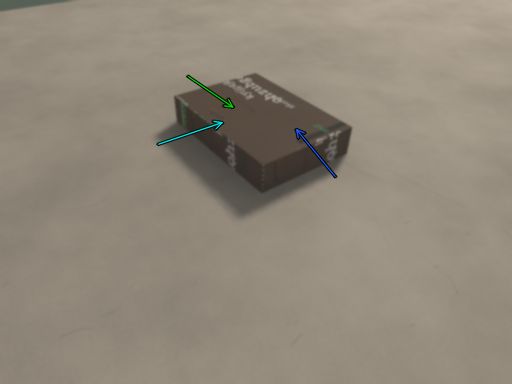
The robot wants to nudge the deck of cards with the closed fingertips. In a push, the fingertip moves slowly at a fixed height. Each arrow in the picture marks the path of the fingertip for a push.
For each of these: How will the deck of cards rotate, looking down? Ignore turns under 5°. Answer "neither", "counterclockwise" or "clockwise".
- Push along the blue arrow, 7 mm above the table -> counterclockwise
